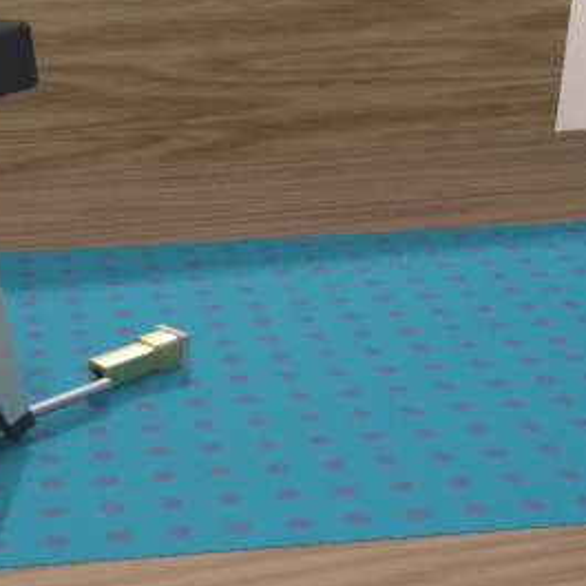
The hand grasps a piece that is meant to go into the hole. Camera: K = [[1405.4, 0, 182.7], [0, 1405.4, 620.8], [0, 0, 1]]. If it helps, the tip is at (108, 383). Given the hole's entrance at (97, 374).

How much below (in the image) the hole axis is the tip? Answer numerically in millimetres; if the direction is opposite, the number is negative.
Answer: 5.3
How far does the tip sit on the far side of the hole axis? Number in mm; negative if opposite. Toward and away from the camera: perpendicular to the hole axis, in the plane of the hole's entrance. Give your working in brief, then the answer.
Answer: Tip at (108, 383), hole at (97, 374)
Gap along the axis ≈ 2.9 mm
Pushed straight in, it lands at (113, 381)
Its miss has a component of 12.2 px to the near side
Scale that way ≈ 1.33 px/mm
Offset = 12.2 / 1.33 = 9.2 mm
=> -9.2
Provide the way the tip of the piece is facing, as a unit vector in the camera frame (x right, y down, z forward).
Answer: [0.73, -0.38, 0.57]
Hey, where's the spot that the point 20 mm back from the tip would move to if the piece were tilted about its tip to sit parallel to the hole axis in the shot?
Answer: (72, 396)
